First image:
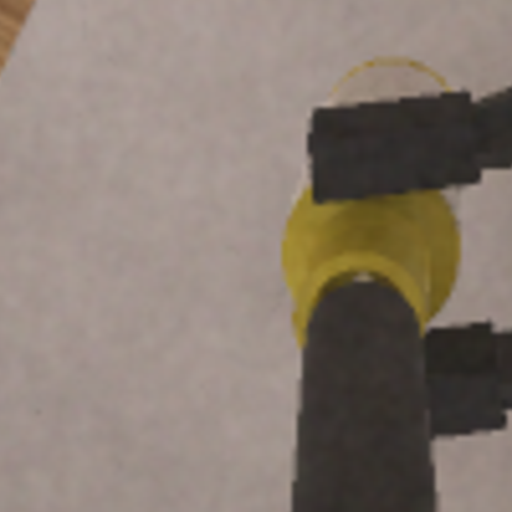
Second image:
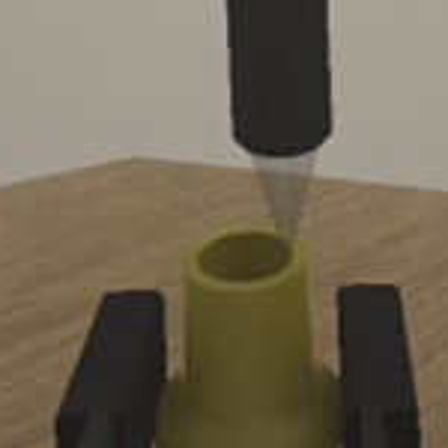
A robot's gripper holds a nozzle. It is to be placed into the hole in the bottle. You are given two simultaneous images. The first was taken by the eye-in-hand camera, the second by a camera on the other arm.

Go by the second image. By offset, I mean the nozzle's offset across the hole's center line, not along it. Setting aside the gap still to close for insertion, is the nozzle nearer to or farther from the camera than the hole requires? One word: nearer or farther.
nearer
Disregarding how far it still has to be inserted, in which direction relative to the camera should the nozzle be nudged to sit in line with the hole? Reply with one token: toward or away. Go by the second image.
away
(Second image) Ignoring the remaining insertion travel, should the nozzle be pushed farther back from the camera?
Yes.
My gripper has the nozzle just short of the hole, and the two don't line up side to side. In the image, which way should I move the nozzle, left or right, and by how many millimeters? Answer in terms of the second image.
Left, 6.1 mm
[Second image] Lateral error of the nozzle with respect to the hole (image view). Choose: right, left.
Right
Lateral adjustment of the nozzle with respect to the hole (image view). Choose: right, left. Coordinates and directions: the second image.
Left
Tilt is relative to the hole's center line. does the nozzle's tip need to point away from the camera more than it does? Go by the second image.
no
